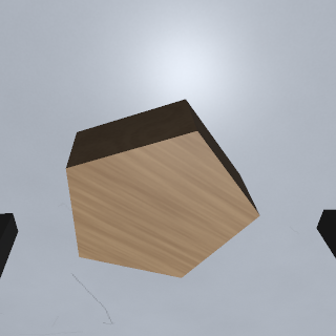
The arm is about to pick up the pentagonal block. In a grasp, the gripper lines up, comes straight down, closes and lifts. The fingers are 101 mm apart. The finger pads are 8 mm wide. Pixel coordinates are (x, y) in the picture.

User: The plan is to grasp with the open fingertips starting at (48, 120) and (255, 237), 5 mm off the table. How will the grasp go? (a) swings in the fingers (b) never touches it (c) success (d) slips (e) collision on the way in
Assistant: c
